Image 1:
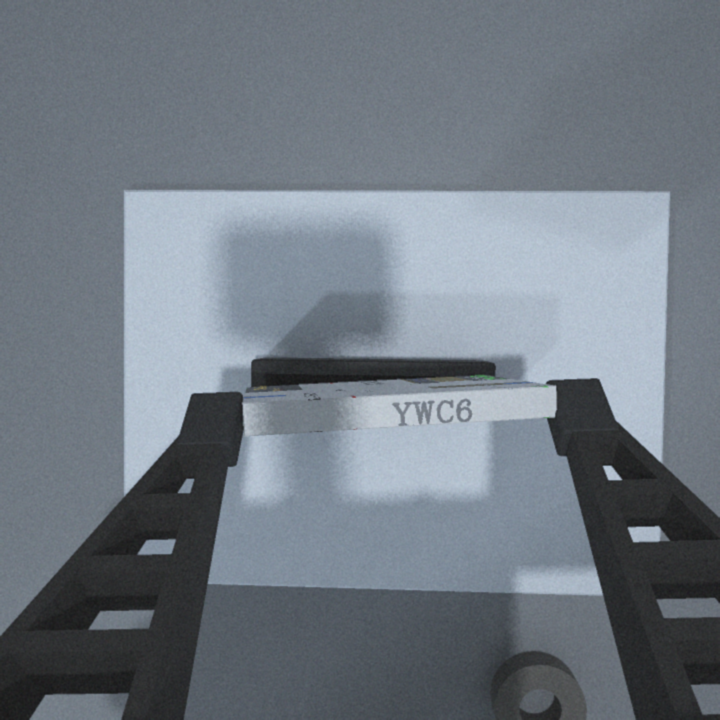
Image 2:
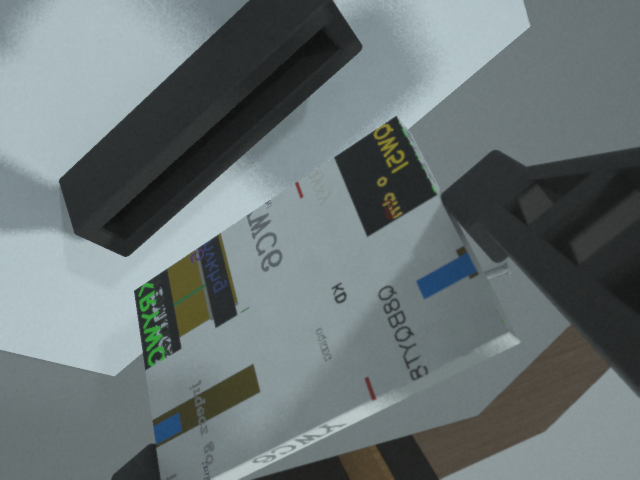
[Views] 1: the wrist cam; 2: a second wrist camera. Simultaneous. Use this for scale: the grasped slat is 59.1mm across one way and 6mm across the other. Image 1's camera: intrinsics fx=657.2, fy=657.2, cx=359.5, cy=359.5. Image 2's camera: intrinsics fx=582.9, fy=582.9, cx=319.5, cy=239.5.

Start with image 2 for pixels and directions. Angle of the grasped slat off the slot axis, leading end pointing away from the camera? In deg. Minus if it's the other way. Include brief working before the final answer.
If it were straight, the grasped slat would be seen about 50° from end-on
It's seen about 54° from end-on
Its rear end leans 54 - 50 = 4° further from the camera, so its leading end points nearer to the camera
=> -4
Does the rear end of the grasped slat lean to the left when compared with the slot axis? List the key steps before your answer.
Leading end at [263, 216]
30 mm back along its center line: [309, 370]
If it were straight, that would be at [341, 349]
The difference has a component of 37.7 px to the left
At about 6.66 px/mm, that's 37.7 / 6.66 = 5.7 mm
Its rear end leans asin(5.7 / 30) = 11° that way, so its leading end points to the right
=> Yes
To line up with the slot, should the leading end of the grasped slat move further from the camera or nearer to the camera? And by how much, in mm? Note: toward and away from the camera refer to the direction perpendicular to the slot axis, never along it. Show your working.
Leading end at [263, 216], slot at [219, 141]
Gap along the axis ≈ 22.5 mm
Pushed straight in, it lands at [219, 142]
Its miss has a component of 1.2 px further from the camera
Scale that way ≈ 3.81 px/mm
Offset = 1.2 / 3.81 = 0.3 mm
=> Nearer, 0.3 mm
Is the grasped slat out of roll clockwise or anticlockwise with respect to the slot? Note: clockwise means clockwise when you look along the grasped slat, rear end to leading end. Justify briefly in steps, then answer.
Across its leading end, its midline runs from [145, 294] to [403, 124]
Matched to the slot, that would run from [139, 291] to [407, 128]
So it's rolled about 3° anticlockwise
=> Anticlockwise
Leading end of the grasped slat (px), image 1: [370, 393]
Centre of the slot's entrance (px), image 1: [372, 387]
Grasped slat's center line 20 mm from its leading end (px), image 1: [385, 400]
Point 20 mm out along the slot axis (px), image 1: [369, 393]
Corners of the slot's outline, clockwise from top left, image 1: [265, 373], [480, 377], [480, 401], [264, 398]
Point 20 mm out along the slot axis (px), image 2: [257, 206]
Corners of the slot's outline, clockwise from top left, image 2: [101, 229], [324, 27], [340, 50], [126, 241]
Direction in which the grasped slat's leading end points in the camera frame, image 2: [-0.29, -0.80, 0.53]
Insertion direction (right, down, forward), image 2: [-0.45, -0.69, 0.57]
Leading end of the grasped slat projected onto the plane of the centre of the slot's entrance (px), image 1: [372, 386]
